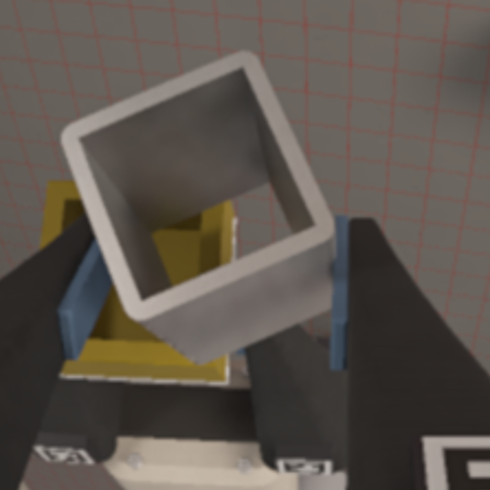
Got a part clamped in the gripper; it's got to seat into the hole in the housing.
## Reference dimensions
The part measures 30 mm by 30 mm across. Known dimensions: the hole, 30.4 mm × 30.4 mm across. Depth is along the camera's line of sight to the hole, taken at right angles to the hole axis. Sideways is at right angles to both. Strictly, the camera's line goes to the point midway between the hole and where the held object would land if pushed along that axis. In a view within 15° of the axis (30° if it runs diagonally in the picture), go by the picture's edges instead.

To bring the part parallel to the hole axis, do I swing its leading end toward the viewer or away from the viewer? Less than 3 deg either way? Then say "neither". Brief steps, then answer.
If it were straight, the part would be seen about 17° from end-on
It's seen about 13° from end-on
Its tail end leans 17 - 13 = 4° toward the viewer, so its leading end points away from the viewer
Answer: Toward
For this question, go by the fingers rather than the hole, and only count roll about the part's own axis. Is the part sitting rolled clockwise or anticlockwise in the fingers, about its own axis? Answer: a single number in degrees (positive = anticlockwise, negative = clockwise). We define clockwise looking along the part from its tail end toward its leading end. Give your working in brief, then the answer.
Across its leading end, its midline runs from [163, 297] to [306, 234]
Square in the fingers, that would run from [158, 264] to [313, 267]
So it's rolled about 25° anticlockwise
Answer: 25
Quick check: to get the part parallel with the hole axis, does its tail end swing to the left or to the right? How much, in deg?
Right, 2 deg
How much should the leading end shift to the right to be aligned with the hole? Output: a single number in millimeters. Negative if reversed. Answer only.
-19.3
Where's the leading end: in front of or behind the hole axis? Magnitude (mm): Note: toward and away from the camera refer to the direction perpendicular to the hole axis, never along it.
In front, 14.7 mm
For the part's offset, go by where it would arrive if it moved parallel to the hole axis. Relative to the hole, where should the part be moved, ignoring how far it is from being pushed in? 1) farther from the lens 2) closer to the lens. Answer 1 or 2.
1
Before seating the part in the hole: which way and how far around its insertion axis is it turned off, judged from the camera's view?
counterclockwise 25°
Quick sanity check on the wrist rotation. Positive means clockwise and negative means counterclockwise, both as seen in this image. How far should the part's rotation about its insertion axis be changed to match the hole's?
25°
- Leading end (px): [235, 266]
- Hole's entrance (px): [126, 269]
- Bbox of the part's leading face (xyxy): [135, 167, 339, 368]
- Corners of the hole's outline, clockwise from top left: [64, 198], [203, 201], [194, 343], [49, 337]
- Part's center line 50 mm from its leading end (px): [198, 192]
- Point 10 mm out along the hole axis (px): [116, 255]
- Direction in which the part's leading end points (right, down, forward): [0.01, 0.27, 0.96]
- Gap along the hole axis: 12.7 mm
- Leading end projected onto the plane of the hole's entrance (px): [241, 283]
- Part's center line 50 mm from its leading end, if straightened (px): [201, 169]
